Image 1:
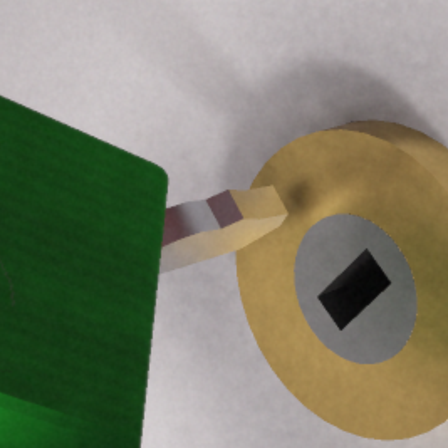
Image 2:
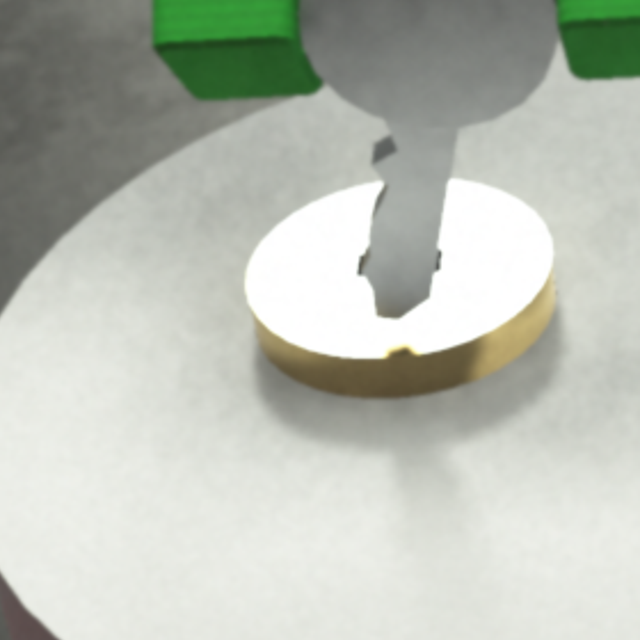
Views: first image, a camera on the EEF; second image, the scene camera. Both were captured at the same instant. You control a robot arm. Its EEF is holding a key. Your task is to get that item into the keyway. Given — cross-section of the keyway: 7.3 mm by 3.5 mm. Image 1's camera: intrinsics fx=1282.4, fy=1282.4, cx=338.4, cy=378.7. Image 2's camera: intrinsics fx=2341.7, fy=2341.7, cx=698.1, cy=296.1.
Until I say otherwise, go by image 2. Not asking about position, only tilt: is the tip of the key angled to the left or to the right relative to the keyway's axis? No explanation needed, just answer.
Left

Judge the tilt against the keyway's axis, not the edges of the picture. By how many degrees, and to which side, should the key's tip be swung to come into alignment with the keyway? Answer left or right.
12 degrees, right

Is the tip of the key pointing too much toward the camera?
No

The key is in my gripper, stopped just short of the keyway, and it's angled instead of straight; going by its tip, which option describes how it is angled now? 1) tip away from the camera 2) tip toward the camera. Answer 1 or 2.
1

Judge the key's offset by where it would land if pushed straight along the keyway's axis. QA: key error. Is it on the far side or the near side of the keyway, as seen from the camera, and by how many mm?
Near side, 8.9 mm

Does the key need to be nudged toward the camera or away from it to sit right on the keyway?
Away from it
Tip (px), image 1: (276, 205)
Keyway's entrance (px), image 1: (353, 290)
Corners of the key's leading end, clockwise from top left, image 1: (272, 185), (288, 213), (279, 225), (264, 198)
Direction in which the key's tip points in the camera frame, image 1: [0.80, -0.31, 0.52]
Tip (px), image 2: (388, 308)
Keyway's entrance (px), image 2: (399, 263)
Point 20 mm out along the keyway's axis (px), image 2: (367, 59)
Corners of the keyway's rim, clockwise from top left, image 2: (358, 254), (443, 249), (441, 272), (354, 278)
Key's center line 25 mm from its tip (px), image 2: (422, 67)
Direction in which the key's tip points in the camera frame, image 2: [-0.19, 0.72, 0.67]
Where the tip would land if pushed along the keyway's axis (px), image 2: (391, 327)
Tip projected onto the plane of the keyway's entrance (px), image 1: (291, 200)

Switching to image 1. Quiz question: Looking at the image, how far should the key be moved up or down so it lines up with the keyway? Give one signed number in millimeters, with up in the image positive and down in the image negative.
-8.5 mm

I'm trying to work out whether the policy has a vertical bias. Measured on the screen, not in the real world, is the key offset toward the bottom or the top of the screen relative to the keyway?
Top

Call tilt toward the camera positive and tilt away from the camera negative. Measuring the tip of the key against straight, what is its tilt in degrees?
+15°

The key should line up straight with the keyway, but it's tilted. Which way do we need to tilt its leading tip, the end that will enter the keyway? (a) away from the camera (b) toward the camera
a
